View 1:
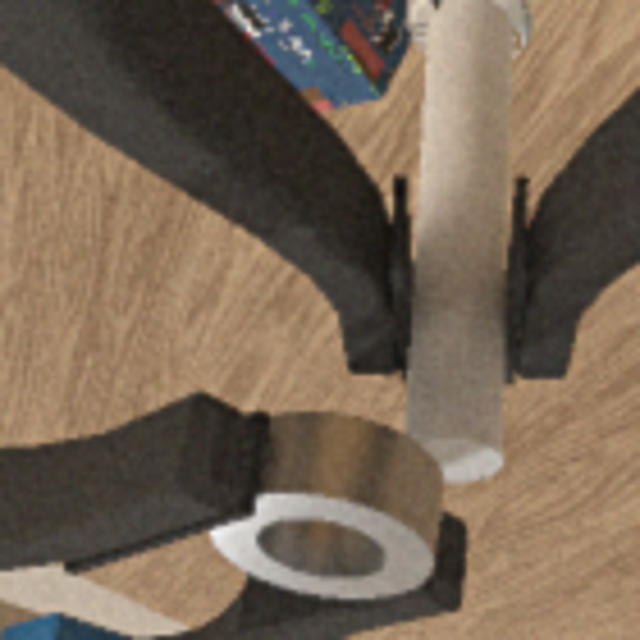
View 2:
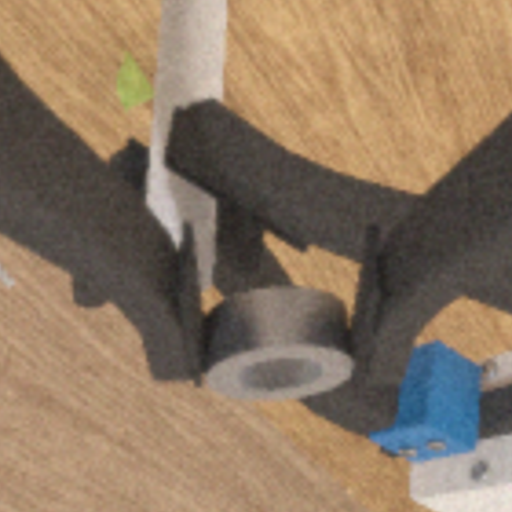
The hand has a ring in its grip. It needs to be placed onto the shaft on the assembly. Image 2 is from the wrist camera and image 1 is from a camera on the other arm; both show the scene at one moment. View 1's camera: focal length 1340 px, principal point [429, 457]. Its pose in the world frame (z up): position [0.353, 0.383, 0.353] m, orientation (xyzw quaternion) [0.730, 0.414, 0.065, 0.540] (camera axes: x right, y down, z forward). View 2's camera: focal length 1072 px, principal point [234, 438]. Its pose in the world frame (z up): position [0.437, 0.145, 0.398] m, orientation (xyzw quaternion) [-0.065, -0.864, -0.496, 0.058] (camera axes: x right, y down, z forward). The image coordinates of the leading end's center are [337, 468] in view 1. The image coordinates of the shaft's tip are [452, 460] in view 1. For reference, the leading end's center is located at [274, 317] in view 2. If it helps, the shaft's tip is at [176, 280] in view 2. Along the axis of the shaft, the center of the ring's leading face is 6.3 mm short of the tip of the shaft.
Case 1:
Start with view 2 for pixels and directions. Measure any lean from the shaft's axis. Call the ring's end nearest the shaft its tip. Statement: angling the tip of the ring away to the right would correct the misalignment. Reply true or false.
true
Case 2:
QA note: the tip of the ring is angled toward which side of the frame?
Left
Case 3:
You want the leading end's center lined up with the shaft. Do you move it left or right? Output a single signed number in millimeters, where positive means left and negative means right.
15.3
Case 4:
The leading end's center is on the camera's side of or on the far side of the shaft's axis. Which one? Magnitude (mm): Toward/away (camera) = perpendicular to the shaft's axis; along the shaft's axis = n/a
camera's side, 2.3 mm
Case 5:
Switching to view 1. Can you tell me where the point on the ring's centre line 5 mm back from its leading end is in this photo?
[329, 511]
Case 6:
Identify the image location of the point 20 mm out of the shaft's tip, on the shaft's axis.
[445, 633]
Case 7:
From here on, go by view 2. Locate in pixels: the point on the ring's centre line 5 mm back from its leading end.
[277, 347]
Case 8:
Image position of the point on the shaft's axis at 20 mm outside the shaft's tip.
[168, 402]
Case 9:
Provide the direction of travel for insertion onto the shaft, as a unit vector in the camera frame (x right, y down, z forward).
[0.04, -0.96, 0.29]
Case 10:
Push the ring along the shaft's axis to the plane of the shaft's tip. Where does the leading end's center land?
[276, 279]
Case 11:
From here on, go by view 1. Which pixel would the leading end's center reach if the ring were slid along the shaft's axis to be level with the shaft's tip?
[342, 413]
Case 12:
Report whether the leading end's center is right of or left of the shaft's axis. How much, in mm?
left, 12.1 mm
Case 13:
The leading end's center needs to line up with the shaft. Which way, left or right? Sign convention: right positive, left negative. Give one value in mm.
12.1
